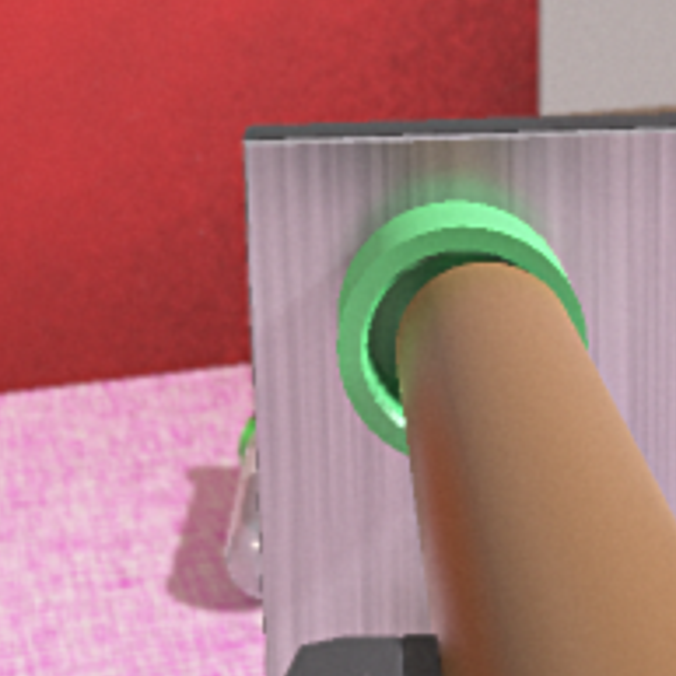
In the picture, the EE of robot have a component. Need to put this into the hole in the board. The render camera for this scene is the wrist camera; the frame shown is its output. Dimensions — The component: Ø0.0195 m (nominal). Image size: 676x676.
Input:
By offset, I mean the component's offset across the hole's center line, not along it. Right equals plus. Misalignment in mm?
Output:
2.4 mm
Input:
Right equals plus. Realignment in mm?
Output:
-2.4 mm
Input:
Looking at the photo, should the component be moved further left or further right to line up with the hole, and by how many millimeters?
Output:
Further left, 2.4 mm
